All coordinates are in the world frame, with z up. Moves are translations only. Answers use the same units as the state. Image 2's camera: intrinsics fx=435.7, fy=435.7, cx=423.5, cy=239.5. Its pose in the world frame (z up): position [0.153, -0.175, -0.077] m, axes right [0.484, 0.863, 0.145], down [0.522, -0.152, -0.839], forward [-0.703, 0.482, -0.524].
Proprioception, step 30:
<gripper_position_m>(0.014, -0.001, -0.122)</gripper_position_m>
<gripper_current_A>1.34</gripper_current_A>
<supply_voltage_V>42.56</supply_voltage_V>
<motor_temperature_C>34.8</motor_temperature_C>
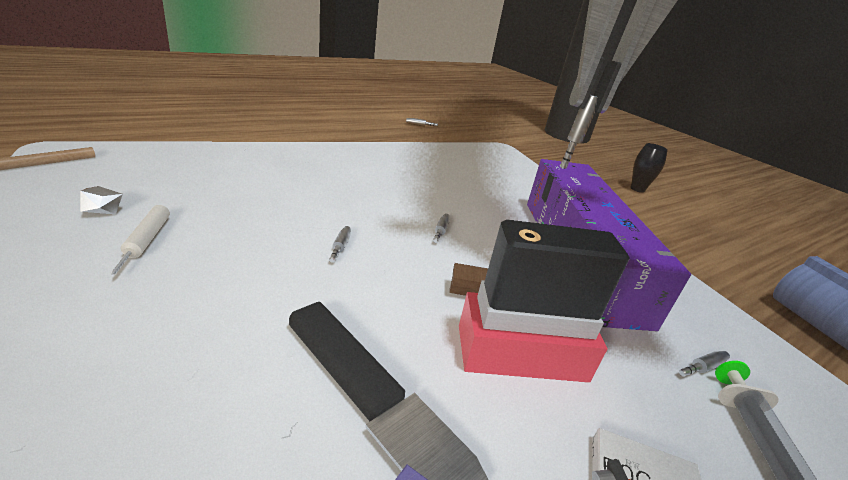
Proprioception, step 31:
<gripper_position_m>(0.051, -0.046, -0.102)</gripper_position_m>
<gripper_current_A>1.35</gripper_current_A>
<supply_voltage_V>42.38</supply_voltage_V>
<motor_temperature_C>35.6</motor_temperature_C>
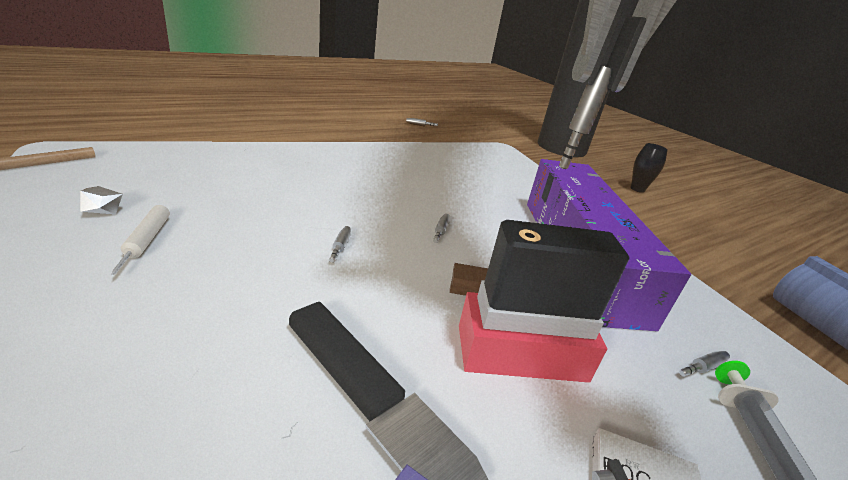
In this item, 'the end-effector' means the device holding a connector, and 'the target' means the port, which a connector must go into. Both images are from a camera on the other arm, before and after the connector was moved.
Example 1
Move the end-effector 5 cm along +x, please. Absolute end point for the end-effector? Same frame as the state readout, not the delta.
(0.101, -0.046, -0.102)
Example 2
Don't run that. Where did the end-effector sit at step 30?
(0.014, -0.001, -0.122)
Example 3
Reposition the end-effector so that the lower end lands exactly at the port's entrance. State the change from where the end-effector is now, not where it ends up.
(0.000, -0.006, -0.028)
